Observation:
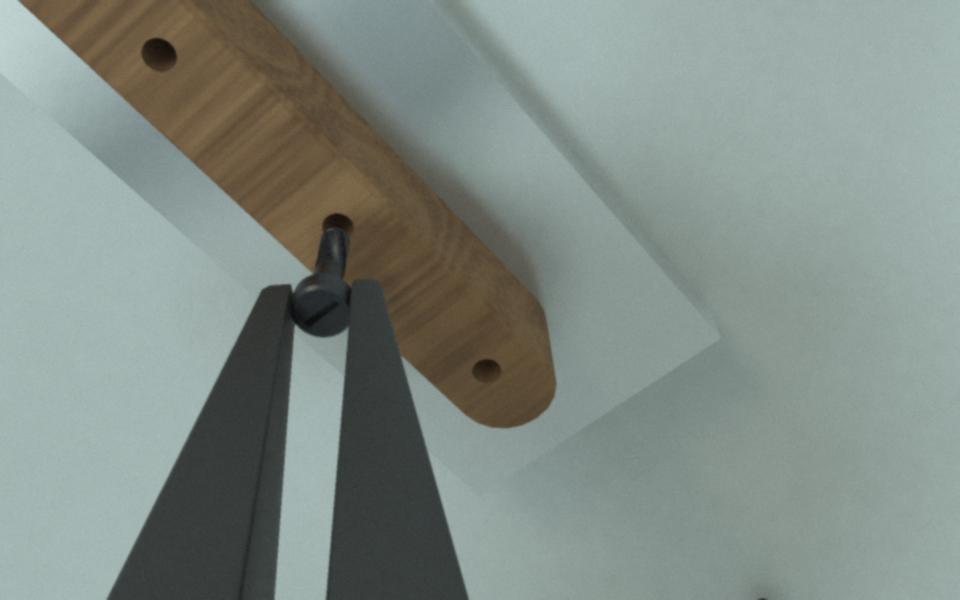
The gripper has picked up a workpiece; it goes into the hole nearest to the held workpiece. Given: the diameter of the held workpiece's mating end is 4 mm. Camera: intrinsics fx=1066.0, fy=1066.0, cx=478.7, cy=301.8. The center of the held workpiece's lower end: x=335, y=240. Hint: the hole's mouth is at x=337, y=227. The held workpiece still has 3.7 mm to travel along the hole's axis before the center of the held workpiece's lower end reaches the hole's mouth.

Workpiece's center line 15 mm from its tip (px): x=324, y=297
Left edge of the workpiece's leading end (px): x=320, y=237
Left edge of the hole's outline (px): x=321, y=224
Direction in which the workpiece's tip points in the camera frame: [-0.02, -0.53, 0.85]
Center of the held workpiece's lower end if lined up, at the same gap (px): x=335, y=240
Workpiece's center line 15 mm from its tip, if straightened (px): x=325, y=297
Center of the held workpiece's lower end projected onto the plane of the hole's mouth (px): x=337, y=227
